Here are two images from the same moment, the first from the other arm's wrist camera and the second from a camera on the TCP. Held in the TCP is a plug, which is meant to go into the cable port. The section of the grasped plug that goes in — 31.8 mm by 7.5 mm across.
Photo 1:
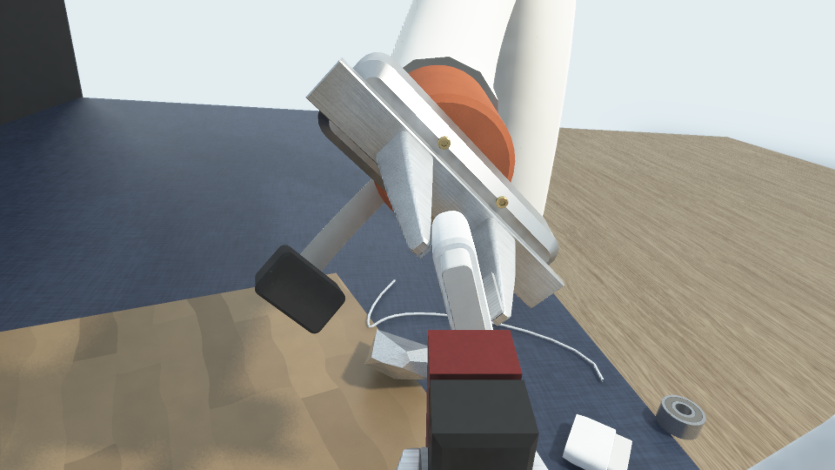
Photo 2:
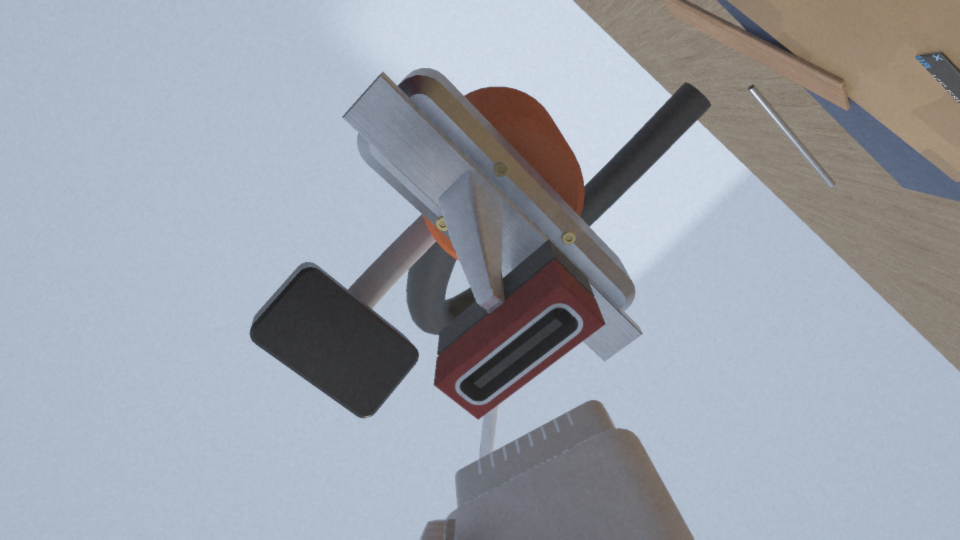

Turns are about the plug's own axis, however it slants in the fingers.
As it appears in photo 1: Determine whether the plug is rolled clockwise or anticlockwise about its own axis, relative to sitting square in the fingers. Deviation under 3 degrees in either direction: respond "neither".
Clockwise
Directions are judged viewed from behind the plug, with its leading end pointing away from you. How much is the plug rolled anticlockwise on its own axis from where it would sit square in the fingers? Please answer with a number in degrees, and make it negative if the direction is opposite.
30.5
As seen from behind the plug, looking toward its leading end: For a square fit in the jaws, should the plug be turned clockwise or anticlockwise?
Clockwise
